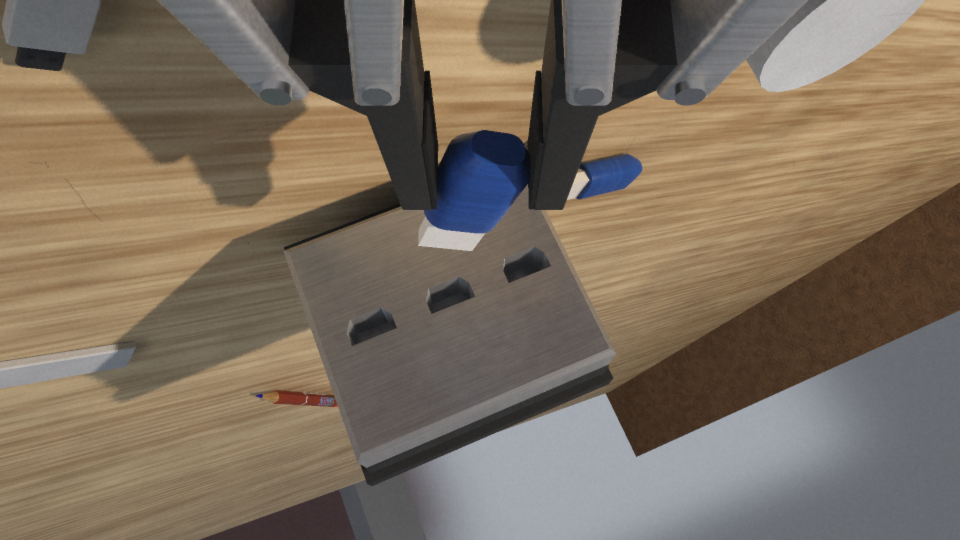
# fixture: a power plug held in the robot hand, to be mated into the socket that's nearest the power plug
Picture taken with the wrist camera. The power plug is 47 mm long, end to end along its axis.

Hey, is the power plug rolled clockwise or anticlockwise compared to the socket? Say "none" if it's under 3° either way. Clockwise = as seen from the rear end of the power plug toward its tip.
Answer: clockwise
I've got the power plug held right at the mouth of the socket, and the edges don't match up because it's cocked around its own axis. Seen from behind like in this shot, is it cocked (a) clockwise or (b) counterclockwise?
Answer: a
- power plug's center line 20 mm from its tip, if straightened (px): (441, 201)
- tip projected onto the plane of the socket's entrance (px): (452, 289)
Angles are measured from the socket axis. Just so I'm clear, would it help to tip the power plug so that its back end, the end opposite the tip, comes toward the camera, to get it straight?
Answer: No
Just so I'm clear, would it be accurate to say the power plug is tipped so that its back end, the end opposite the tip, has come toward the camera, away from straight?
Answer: Yes
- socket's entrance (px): (448, 293)
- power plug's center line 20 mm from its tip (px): (464, 203)
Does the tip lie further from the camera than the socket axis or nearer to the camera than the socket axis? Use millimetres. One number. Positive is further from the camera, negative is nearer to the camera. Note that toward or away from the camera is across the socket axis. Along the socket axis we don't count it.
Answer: 1.4
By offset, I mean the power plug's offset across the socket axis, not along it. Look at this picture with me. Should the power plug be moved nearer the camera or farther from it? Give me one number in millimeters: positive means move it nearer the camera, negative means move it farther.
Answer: +1.4 mm
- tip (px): (445, 235)
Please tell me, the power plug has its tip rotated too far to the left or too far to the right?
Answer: Too far to the left.
